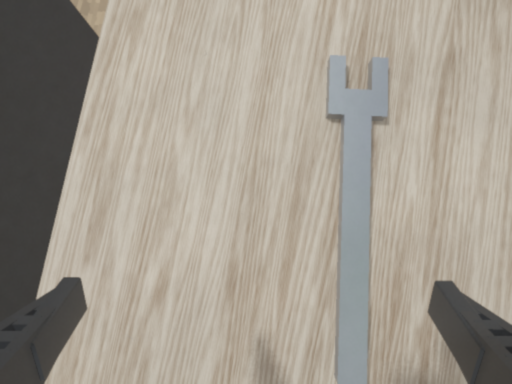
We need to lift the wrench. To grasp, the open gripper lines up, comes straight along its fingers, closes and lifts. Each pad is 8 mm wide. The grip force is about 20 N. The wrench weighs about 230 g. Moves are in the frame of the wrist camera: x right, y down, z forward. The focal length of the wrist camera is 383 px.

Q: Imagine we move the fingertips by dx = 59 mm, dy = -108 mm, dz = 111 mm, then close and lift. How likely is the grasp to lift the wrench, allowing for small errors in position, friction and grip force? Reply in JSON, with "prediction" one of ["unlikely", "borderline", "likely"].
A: {"prediction": "unlikely"}

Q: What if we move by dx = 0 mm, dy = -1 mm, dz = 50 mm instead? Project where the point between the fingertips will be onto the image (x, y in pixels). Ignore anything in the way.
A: (256, 258)

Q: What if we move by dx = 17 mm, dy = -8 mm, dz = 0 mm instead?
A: (323, 264)
